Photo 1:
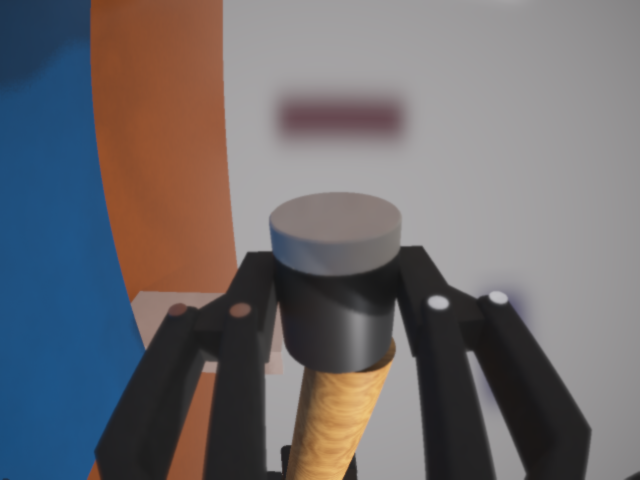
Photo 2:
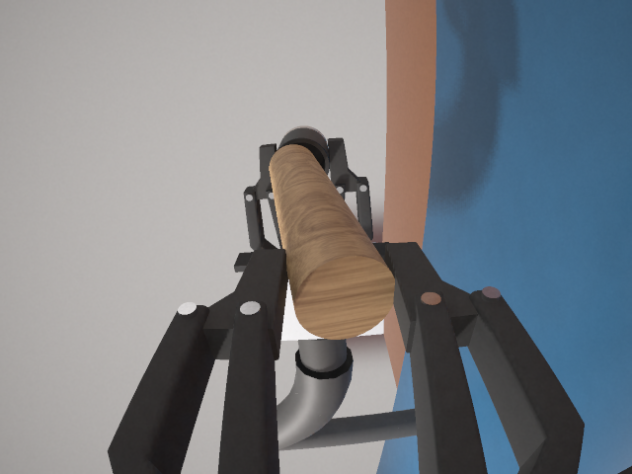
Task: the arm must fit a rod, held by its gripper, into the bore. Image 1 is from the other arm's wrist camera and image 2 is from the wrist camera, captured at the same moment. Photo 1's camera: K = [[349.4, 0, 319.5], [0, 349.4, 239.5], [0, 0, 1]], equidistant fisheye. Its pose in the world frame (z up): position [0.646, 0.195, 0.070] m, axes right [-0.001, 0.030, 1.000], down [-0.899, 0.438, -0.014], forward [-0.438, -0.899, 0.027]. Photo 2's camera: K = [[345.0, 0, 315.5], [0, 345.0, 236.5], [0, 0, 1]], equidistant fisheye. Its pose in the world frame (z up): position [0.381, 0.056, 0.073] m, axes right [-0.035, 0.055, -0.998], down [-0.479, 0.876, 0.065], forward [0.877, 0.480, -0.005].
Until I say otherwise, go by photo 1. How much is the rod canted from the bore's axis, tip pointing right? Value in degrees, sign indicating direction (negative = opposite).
10.2
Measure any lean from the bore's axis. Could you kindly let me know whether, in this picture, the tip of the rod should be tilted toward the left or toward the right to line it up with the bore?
The tip should be tilted toward the left.
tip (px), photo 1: x=353, y=340
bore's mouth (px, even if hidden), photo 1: x=337, y=334
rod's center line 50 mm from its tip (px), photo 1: x=328, y=427
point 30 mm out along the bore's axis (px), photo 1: x=338, y=395
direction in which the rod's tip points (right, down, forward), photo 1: [0.14, -0.89, -0.44]
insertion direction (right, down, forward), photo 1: [-0.04, -0.90, -0.44]
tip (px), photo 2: x=293, y=167
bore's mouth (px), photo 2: x=301, y=165
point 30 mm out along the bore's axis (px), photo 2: x=298, y=182
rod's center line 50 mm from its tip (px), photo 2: x=305, y=198
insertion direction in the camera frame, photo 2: [0.00, -0.48, 0.88]
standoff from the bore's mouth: 2.6 mm
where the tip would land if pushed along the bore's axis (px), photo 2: x=293, y=166
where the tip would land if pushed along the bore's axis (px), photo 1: x=353, y=334
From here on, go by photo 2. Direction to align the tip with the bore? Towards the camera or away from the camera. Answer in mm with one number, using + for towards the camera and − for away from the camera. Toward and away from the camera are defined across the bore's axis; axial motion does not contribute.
1.4
